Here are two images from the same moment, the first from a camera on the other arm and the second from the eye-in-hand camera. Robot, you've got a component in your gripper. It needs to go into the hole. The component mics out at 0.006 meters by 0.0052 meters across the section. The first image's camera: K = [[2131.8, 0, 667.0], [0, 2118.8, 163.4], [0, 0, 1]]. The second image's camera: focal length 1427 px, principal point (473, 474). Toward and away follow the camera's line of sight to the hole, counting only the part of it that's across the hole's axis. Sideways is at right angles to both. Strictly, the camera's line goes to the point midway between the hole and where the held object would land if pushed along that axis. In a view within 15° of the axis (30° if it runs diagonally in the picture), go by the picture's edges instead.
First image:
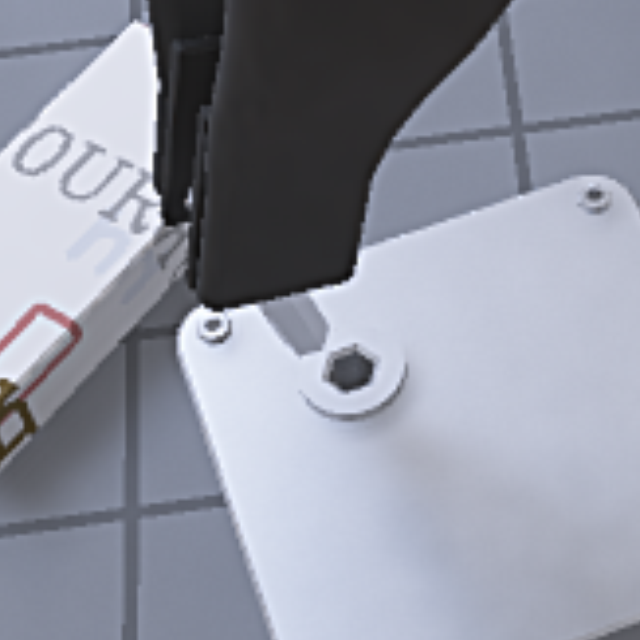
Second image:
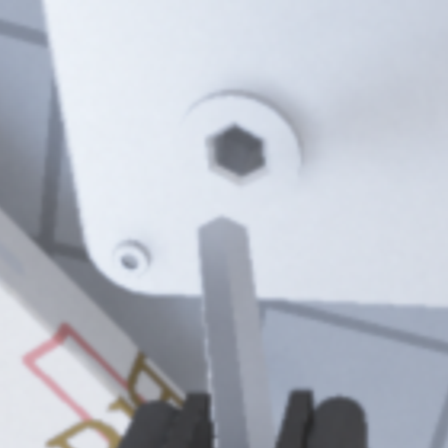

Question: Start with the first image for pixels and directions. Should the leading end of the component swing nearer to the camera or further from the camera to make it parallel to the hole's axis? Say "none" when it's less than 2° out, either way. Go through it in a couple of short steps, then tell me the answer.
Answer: Leading end at (306, 335)
10 mm back along its center line: (289, 309)
If it were straight, that would be at (293, 288)
The difference has a component of 17.1 px nearer to the camera
At about 6.73 px/mm, that's 17.1 / 6.73 = 2.5 mm
Its tail end leans asin(2.5 / 10) = 14° that way, so its leading end points further from the camera
Final answer: nearer
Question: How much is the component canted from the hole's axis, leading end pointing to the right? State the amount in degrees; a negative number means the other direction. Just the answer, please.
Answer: 6
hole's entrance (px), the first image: (351, 368)
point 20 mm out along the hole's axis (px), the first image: (328, 278)
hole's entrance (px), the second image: (238, 155)
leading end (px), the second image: (221, 236)
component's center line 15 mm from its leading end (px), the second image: (232, 332)
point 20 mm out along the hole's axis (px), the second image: (200, 253)
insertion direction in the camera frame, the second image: [0.06, -0.65, 0.76]
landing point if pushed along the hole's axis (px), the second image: (238, 189)
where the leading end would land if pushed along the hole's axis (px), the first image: (318, 378)
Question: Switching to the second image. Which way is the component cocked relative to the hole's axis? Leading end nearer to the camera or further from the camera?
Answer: nearer
